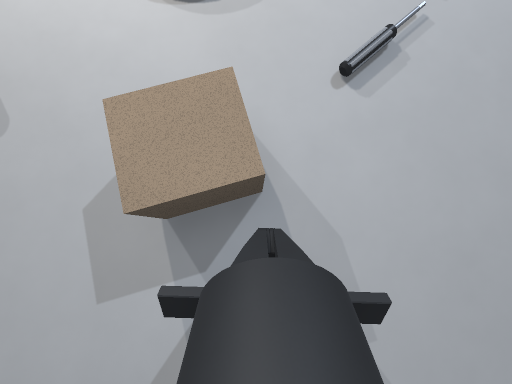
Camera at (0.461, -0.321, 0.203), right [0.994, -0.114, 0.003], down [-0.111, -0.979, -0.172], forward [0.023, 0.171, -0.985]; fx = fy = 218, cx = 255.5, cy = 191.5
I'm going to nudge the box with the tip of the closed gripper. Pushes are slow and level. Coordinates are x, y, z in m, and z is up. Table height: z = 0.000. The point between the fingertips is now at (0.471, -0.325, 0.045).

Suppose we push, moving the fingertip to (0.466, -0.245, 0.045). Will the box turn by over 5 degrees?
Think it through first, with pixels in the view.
The push goes from (269, 233) to (249, 130).
In the view, it goes mostly up.
The center of mass is at (195, 153). Projected to the push's height, it's at (191, 148).
The push's line passes right of the center of mass.
Pushing up, right of the center of mass, turns it counterclockwise.
Answer: Yes

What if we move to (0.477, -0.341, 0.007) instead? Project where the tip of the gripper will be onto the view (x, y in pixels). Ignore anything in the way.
(275, 250)
